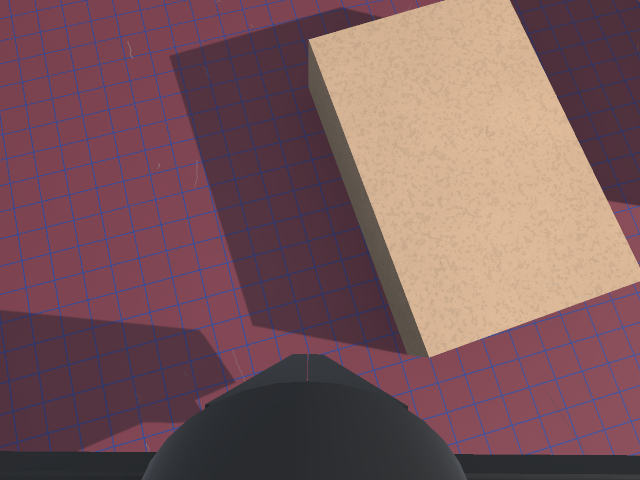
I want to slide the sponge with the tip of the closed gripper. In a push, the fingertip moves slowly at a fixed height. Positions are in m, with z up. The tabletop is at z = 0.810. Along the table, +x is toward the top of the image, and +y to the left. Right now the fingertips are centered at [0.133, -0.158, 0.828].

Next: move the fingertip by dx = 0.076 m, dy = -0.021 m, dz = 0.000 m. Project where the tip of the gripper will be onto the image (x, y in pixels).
[376, 129]

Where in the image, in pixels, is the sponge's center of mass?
[454, 170]

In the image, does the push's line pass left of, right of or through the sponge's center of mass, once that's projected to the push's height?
Left of it

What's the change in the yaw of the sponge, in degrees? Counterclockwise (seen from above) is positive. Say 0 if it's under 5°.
-12

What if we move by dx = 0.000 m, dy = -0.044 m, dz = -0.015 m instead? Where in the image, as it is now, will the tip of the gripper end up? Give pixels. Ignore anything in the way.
[447, 374]
